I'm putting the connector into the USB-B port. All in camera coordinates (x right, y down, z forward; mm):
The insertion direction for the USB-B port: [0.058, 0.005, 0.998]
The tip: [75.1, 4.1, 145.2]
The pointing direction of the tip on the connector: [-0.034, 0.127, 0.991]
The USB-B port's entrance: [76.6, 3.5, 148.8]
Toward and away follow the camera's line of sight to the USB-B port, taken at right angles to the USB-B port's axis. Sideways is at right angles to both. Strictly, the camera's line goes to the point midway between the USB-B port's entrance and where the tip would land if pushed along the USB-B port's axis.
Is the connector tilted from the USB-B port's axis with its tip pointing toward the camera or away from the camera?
toward

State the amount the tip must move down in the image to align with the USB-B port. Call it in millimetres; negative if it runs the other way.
-0.7

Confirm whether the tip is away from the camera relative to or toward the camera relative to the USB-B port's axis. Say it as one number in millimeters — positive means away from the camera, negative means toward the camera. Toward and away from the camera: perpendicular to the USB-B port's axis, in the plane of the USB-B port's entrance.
-1.2

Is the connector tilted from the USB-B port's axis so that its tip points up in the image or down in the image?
down
